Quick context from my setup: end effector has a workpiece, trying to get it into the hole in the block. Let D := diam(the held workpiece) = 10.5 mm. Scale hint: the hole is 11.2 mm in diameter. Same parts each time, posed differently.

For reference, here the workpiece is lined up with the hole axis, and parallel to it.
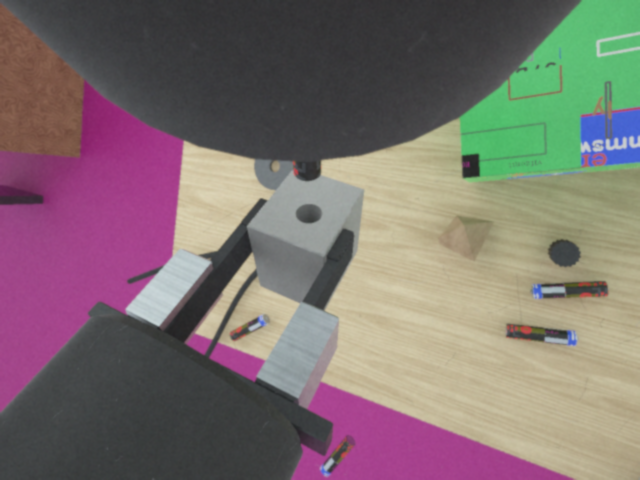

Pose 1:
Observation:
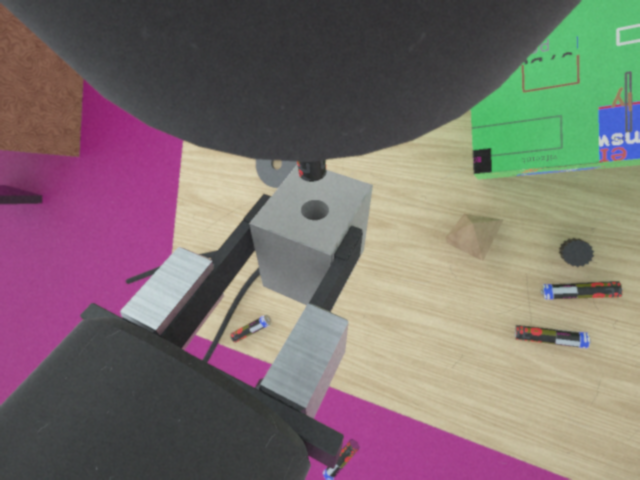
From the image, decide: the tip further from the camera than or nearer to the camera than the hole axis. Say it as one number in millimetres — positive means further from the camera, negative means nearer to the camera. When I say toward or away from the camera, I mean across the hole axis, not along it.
4
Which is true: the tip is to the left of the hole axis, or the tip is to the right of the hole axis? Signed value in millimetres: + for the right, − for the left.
-1
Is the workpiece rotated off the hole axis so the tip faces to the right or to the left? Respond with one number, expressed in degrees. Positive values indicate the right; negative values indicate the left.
4
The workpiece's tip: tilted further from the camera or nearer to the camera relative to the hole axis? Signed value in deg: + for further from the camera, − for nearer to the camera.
-2
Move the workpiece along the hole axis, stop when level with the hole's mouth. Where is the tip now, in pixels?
(313, 202)
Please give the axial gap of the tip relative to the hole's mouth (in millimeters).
15

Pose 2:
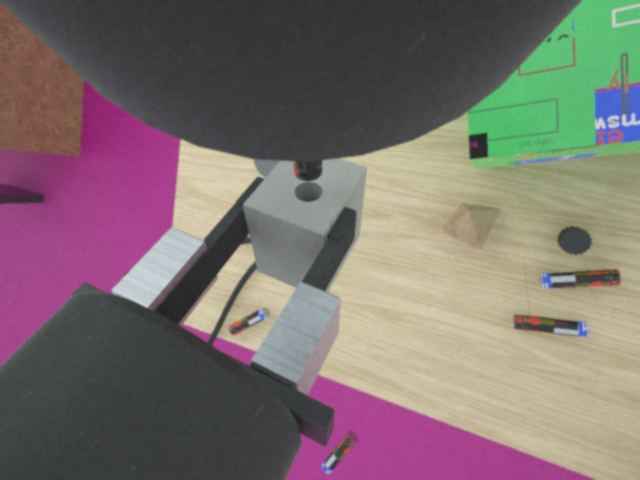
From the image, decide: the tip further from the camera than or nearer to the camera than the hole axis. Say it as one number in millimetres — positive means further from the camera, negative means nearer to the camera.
0
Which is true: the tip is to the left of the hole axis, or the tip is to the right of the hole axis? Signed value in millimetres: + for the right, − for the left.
0
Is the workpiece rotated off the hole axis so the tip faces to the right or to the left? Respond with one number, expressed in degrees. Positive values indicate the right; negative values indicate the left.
0
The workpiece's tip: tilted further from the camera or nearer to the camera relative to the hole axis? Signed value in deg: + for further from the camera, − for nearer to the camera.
0
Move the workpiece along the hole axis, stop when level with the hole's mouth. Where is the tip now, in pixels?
(309, 192)
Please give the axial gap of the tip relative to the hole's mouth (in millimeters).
10

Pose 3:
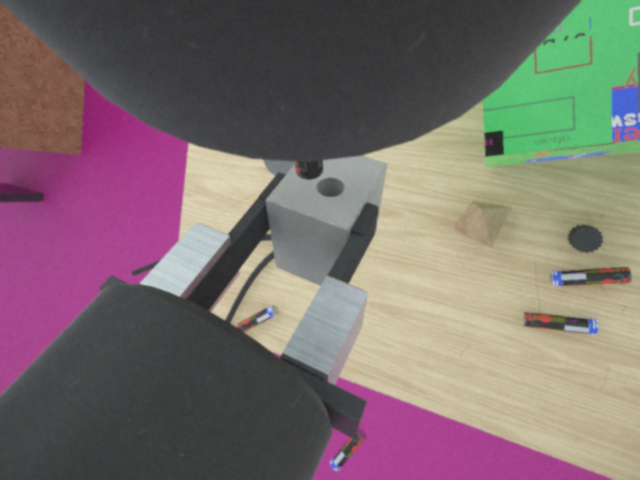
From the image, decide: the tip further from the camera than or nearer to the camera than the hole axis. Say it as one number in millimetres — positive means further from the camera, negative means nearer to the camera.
-1
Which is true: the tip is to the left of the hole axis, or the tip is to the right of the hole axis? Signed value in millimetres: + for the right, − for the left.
-8
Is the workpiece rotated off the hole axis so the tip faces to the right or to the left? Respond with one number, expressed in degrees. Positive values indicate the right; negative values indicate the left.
1
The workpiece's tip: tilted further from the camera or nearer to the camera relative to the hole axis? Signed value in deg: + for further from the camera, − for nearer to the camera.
4
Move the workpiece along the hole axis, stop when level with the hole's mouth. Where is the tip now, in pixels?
(310, 188)
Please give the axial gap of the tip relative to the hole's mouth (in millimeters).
10

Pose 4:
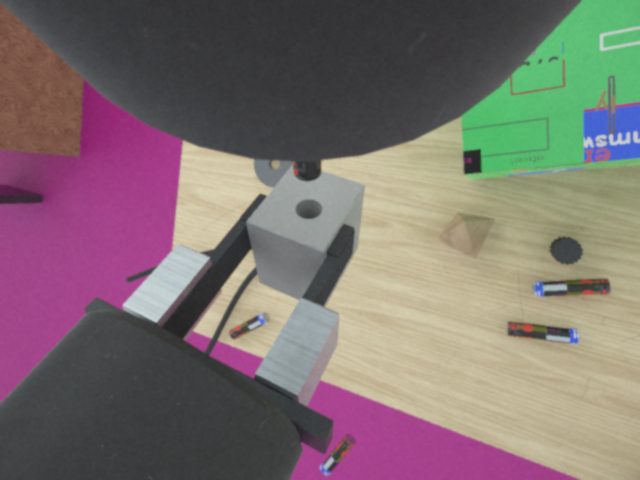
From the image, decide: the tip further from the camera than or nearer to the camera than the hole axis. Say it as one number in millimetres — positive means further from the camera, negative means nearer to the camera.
0
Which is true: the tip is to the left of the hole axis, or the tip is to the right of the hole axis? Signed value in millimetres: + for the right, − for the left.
0
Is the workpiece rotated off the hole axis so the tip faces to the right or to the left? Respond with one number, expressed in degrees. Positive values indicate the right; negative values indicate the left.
0
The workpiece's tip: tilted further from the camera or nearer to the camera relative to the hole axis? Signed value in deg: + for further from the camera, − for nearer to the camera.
0
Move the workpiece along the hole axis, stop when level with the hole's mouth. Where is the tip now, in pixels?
(308, 208)
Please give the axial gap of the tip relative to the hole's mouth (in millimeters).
20
